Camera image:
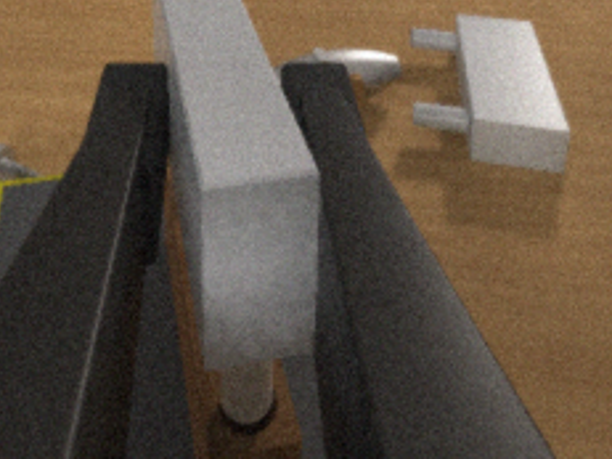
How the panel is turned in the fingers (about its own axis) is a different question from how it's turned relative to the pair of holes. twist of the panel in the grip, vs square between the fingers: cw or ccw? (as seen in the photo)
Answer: ccw

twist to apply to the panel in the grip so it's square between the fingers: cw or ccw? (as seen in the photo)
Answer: cw

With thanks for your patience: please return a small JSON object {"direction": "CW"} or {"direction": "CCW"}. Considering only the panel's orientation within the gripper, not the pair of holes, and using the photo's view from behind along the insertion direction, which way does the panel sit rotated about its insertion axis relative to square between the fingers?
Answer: {"direction": "CCW"}
